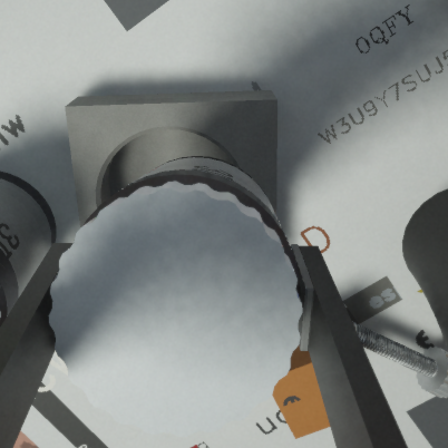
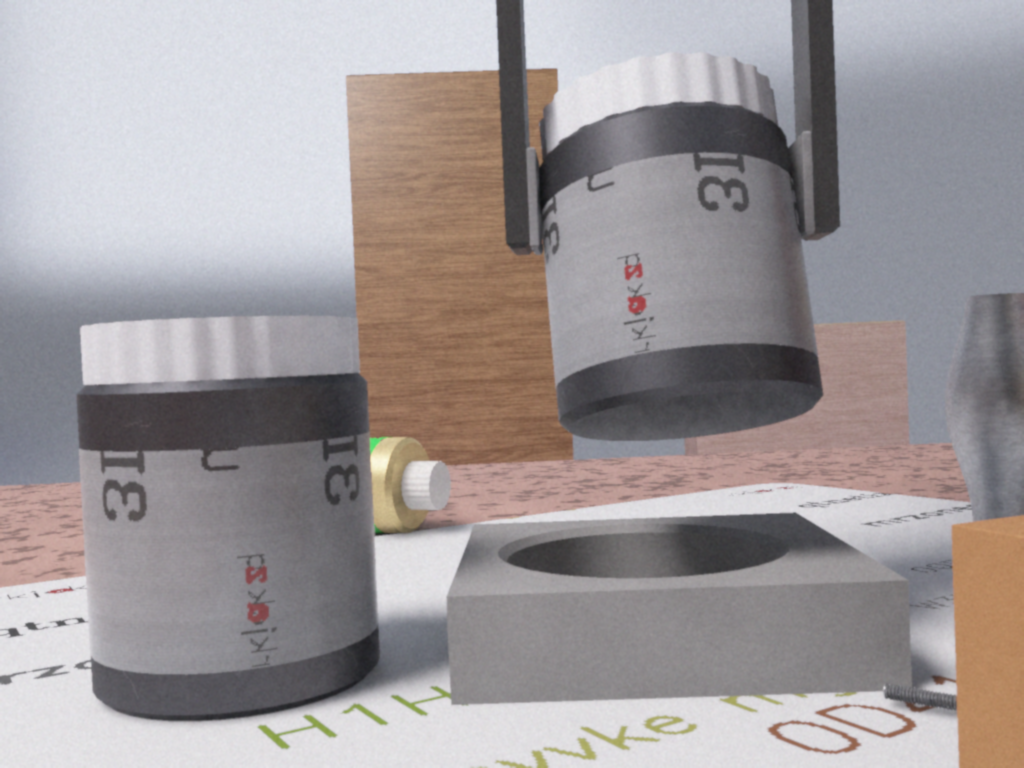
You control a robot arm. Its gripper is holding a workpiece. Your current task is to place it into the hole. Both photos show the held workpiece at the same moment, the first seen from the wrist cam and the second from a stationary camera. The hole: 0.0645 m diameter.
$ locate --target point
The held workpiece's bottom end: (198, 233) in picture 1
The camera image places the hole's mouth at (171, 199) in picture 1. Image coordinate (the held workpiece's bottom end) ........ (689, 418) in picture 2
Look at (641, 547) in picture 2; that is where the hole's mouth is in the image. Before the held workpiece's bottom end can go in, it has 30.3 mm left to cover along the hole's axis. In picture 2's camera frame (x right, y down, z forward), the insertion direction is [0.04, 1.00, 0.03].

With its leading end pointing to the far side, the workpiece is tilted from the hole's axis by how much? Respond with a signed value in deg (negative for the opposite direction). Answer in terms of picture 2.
-14
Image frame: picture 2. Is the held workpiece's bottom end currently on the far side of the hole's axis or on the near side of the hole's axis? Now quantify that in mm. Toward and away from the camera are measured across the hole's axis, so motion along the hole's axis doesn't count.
0 mm
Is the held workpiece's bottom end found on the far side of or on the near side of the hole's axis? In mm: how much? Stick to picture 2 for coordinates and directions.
0 mm
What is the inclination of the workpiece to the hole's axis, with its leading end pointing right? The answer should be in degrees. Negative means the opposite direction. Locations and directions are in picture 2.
4
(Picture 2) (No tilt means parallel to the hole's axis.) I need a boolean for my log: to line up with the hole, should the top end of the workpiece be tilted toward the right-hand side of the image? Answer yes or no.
yes
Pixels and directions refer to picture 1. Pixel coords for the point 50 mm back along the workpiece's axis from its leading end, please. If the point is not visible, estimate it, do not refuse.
(186, 274)
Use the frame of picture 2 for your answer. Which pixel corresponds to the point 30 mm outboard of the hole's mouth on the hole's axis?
(636, 421)
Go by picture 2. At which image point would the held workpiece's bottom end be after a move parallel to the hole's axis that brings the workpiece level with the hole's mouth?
(694, 546)
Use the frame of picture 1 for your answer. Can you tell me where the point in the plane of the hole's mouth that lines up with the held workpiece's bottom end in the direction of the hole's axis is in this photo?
(199, 202)
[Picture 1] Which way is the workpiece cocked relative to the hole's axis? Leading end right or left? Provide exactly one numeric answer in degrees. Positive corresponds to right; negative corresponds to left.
4
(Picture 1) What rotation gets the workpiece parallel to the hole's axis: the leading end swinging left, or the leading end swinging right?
left
